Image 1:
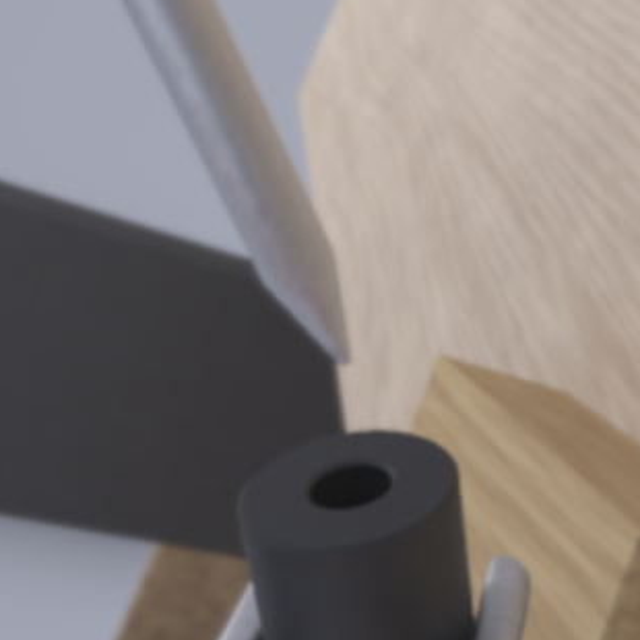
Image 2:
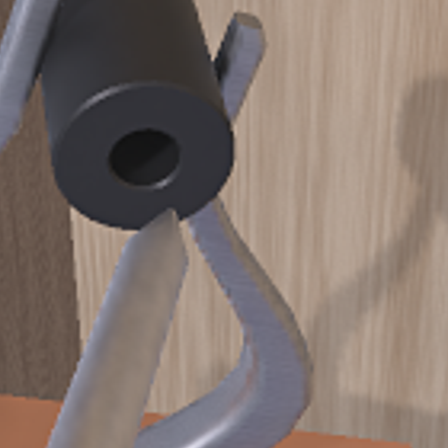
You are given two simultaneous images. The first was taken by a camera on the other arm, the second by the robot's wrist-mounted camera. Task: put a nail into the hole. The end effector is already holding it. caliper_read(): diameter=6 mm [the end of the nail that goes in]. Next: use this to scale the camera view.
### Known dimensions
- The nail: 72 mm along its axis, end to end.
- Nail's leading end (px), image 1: (346, 363)
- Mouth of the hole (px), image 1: (350, 483)
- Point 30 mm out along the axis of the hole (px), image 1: (298, 138)
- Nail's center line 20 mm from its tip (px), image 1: (235, 136)
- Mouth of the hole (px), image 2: (145, 160)
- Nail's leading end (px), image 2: (170, 212)
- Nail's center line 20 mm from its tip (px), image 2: (132, 324)
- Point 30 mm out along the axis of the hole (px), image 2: (189, 363)
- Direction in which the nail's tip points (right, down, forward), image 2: [0.02, -0.43, 0.90]
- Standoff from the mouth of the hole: 10.5 mm
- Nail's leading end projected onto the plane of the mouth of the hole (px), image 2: (156, 148)
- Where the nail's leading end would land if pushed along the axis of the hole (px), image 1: (362, 472)
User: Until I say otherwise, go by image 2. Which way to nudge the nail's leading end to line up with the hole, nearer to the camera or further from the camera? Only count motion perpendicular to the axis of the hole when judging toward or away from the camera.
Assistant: Further
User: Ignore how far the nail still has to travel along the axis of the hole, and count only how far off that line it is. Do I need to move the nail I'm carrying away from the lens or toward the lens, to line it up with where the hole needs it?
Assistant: I need to move it away from the lens.
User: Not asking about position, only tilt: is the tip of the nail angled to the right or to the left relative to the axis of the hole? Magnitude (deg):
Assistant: 15° right
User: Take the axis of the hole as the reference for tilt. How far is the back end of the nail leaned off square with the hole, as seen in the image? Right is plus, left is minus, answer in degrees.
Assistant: -15°
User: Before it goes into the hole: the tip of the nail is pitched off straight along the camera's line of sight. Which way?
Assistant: Away from the lens
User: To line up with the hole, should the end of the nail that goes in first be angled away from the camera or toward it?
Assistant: toward
